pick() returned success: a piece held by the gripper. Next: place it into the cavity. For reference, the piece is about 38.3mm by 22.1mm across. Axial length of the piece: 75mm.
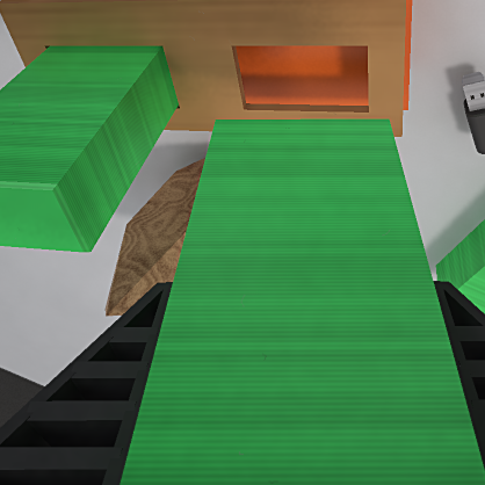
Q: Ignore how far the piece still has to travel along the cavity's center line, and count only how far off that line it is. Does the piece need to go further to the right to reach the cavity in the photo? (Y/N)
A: N

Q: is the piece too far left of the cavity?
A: no

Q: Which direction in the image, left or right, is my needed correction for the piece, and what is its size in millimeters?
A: Left, 5.1 mm

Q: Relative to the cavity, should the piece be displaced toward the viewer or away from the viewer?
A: Away from the viewer

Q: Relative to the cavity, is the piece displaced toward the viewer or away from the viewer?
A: Toward the viewer

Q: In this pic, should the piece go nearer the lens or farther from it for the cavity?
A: Farther

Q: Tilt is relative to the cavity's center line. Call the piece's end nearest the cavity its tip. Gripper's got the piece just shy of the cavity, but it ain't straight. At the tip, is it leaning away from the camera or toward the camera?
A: Away

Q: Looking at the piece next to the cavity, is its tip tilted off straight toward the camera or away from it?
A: Its tip is tilted off away from the camera.

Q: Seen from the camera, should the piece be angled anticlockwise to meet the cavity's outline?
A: Yes

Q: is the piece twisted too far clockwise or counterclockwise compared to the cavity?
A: clockwise

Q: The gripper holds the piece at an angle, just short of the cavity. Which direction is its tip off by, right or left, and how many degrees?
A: Left, 8 degrees
